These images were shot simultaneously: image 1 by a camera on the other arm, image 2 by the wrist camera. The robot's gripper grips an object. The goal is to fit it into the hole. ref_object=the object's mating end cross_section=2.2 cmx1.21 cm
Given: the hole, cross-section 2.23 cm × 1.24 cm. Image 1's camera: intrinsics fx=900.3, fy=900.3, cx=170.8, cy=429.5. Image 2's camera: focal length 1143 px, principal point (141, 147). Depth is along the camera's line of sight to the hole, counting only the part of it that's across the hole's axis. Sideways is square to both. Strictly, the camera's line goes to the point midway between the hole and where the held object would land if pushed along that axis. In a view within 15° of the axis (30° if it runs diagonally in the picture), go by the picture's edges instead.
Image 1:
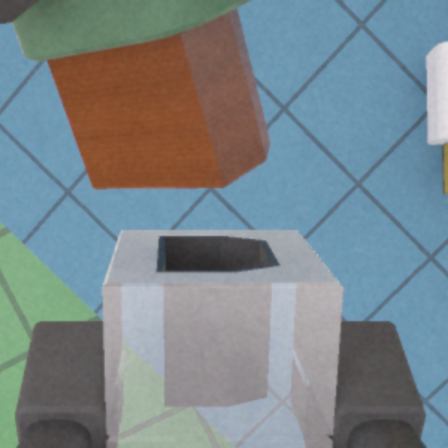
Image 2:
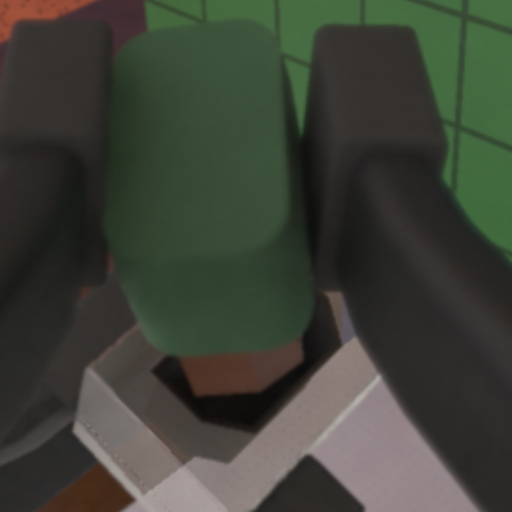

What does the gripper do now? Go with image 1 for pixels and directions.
Swing the object's rear end 17° to the right and 10° further from the camera, pivoting on its tip. Roll it 44° clockwise, as seen from its rear end. Shift the object 3.2 mm to the right and 1.4 mm further from the camera. Then guide it straight in.
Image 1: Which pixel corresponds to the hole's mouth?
(215, 252)
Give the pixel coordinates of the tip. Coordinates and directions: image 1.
(189, 168)
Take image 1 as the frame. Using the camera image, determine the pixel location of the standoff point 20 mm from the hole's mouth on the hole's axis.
(218, 75)
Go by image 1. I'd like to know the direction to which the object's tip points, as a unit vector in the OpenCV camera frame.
[0.30, 0.82, 0.50]
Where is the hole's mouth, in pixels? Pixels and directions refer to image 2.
(257, 348)
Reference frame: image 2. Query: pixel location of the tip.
(247, 304)
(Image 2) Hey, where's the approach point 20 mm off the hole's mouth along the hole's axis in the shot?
(294, 281)
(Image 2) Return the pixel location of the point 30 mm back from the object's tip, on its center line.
(201, 155)
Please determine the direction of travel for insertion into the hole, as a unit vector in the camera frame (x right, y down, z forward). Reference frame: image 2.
[-0.11, 0.51, 0.85]
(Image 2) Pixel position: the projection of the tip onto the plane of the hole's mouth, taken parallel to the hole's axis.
(231, 336)
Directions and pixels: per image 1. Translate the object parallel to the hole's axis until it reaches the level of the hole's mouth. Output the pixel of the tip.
(188, 254)
